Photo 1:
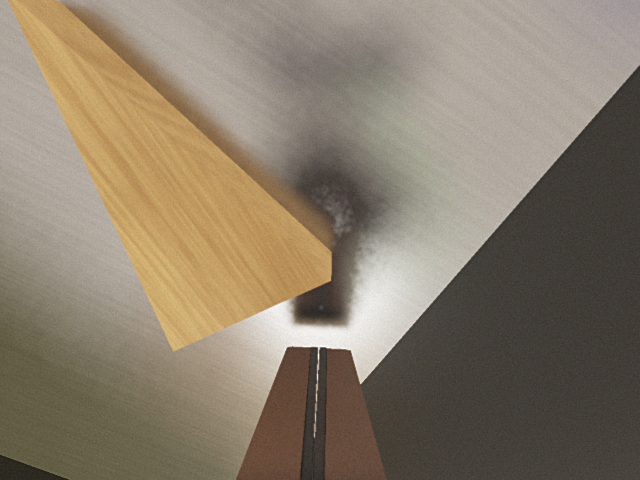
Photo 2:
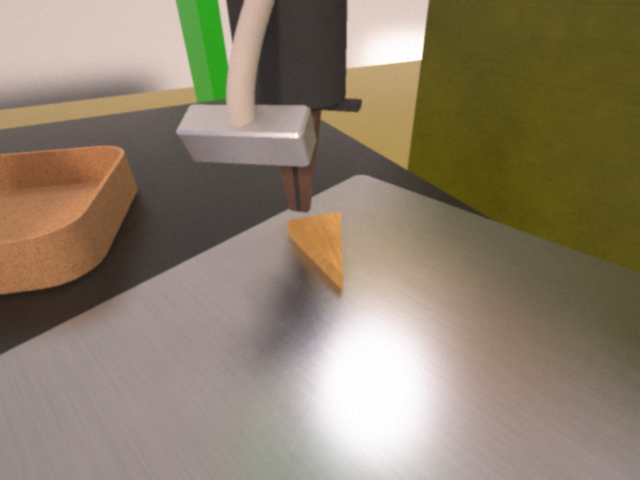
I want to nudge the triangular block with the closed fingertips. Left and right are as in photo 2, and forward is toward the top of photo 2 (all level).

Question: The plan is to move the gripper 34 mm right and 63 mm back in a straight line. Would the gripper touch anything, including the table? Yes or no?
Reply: Yes
